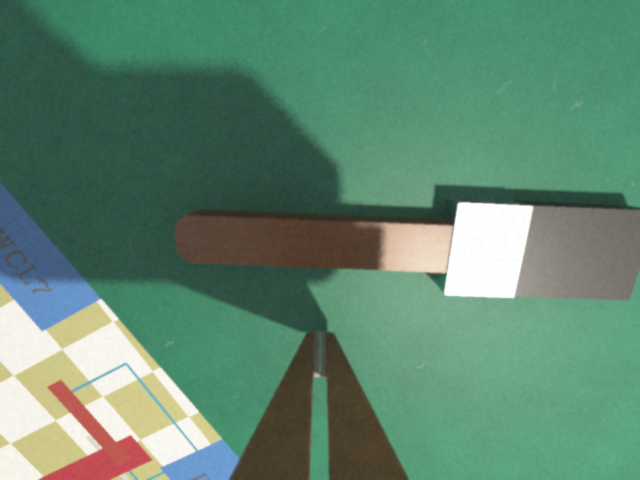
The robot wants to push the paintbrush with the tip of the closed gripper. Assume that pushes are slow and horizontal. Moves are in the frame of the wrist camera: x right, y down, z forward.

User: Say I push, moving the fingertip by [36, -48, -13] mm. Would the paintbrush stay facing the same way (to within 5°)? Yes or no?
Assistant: No

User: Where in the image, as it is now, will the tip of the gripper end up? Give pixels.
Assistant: [415, 221]

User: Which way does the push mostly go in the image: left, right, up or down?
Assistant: up
